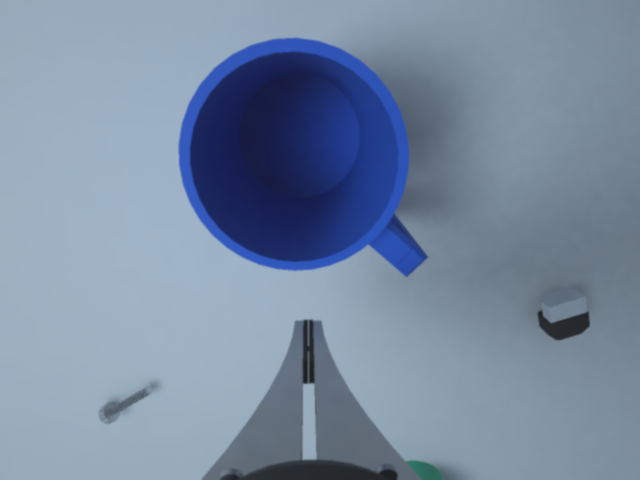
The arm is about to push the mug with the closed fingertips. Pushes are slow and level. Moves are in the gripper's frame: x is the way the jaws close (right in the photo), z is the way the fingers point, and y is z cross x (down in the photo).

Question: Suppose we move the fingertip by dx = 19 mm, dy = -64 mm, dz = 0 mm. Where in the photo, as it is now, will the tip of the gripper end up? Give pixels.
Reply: [356, 190]

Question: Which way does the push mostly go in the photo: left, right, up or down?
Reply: up

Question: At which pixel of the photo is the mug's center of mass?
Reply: [309, 156]

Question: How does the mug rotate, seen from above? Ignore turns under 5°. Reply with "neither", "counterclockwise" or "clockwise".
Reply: counterclockwise
